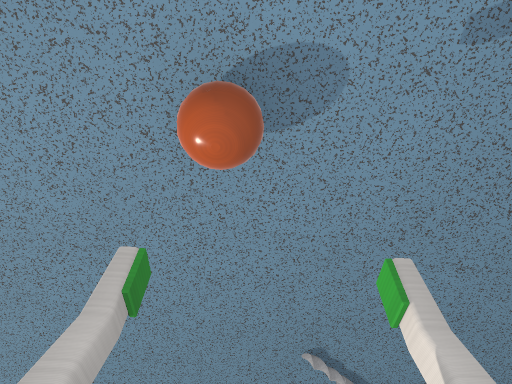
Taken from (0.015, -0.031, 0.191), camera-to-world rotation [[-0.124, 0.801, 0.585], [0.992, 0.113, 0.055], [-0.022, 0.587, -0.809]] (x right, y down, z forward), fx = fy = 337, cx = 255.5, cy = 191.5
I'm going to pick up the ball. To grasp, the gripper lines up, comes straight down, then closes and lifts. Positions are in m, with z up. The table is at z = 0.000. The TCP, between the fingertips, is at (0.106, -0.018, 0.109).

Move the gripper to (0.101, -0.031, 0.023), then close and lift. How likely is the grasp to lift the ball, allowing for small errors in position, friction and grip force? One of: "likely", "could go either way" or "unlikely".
likely
